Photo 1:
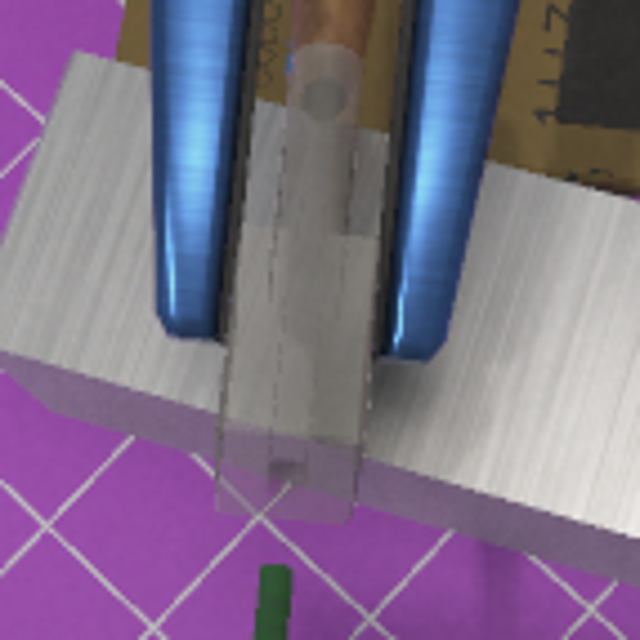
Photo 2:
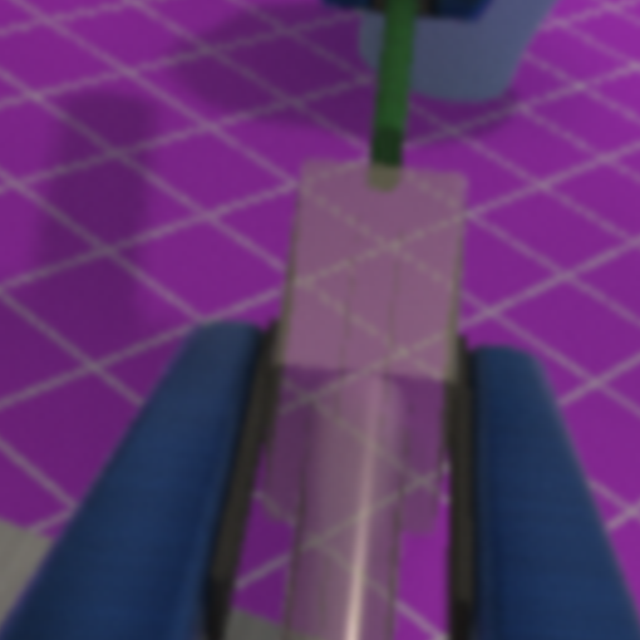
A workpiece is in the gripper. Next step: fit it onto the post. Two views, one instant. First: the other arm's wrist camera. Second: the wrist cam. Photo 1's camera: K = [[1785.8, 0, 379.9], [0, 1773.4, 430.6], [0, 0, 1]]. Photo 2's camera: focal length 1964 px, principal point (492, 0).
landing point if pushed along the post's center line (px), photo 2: (385, 159)
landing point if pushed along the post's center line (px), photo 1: (276, 580)
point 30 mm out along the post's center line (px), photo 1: (309, 249)
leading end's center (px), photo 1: (286, 480)

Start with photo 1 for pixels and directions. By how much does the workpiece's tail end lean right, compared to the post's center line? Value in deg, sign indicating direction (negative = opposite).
0
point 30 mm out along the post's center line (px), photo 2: (351, 494)

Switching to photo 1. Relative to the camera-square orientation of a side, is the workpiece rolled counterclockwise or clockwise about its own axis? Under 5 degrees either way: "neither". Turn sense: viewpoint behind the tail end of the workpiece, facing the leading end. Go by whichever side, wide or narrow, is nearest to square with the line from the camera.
neither
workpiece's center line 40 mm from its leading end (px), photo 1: (326, 74)
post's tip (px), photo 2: (385, 159)
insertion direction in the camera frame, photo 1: [-0.06, 0.88, -0.46]

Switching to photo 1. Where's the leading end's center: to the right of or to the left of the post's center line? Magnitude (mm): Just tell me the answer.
0.0 mm
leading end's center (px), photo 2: (377, 242)
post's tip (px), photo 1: (276, 580)
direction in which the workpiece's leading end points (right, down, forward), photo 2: [0.03, -0.62, 0.78]
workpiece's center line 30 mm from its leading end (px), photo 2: (339, 615)
